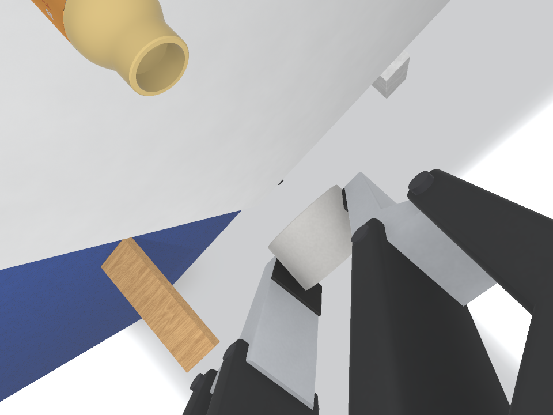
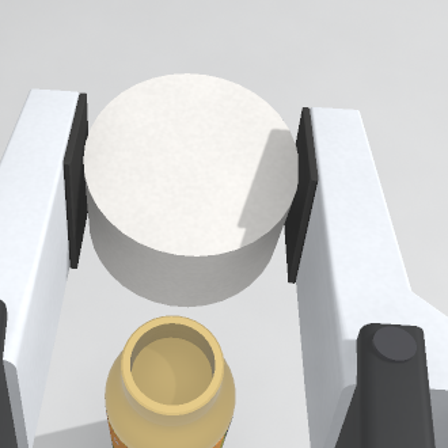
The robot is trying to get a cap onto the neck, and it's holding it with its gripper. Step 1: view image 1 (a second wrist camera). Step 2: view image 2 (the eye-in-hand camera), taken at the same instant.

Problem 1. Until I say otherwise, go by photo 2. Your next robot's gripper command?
It's lined up and straight, so slide it straight on.
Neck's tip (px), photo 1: [161, 68]
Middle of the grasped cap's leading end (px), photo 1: [302, 216]
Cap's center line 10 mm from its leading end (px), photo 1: [321, 237]
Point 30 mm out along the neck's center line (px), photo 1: [212, 121]
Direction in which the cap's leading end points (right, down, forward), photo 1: [-0.67, -0.73, 0.13]
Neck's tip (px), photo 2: [172, 363]
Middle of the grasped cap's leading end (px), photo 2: [184, 219]
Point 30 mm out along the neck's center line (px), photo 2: [175, 321]
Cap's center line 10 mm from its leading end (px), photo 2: [187, 190]
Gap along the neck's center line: 79.0 mm
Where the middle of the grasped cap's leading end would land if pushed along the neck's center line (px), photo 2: [172, 364]
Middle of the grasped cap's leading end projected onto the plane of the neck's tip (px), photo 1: [160, 68]

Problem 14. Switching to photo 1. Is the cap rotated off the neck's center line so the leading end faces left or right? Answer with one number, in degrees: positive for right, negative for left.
1
